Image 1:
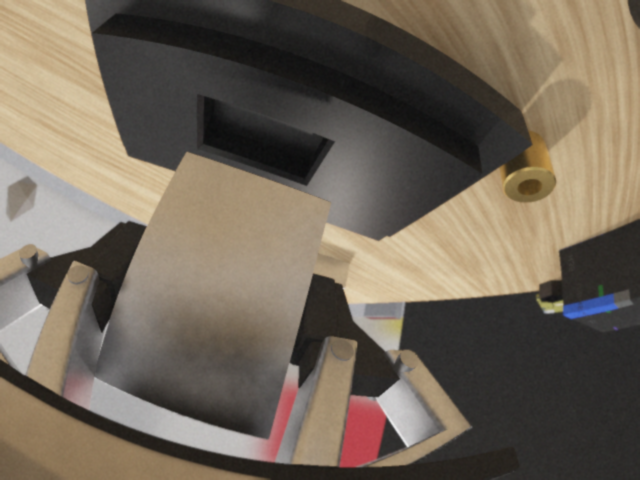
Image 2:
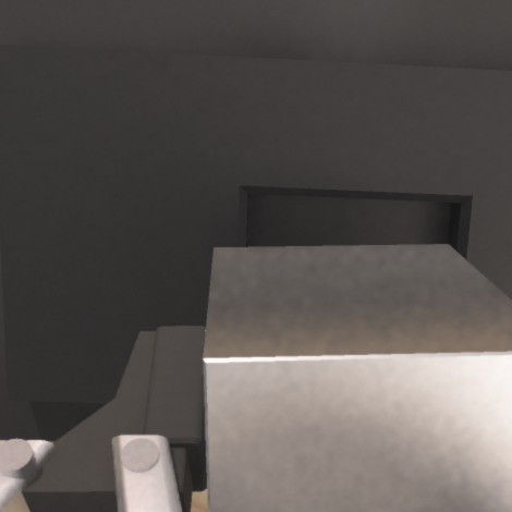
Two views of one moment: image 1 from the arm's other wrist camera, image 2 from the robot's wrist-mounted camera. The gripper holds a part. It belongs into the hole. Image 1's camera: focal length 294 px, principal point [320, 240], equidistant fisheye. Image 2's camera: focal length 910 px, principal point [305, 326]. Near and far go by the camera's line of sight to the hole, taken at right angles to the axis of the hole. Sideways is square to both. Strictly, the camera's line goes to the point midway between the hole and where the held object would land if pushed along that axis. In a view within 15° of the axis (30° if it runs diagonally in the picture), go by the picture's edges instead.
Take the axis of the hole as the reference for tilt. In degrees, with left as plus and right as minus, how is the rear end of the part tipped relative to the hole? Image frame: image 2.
-2.1°
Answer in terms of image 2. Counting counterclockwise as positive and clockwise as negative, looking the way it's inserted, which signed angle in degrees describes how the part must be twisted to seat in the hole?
-2.8°
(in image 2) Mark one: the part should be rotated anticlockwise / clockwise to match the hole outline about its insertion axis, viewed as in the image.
clockwise
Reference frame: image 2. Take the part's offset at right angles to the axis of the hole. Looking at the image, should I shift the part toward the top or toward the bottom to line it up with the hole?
Shift it toward the top of the image.
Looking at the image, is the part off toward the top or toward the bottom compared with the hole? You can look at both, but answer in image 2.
It's off toward the bottom of the image.
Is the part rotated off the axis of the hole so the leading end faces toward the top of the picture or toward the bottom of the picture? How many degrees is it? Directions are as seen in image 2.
0.3° up
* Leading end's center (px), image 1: [253, 197]
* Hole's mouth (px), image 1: [257, 143]
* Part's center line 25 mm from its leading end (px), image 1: [221, 283]
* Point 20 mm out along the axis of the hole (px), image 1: [236, 196]
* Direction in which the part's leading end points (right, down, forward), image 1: [0.23, -0.88, 0.41]
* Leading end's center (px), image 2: [331, 313]
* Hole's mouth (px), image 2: [351, 265]
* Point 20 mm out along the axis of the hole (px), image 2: [362, 291]
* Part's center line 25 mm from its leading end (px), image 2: [350, 363]
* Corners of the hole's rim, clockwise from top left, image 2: [247, 195], [463, 204], [450, 332], [243, 324]
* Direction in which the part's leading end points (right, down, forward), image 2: [-0.08, -0.29, 0.95]
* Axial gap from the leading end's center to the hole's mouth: 20 mm
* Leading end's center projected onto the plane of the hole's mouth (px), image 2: [323, 284]
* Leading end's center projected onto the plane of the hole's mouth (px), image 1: [274, 141]
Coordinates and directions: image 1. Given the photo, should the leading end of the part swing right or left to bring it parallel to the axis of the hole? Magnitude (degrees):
2.2° left
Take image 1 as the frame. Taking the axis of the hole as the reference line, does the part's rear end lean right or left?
Left
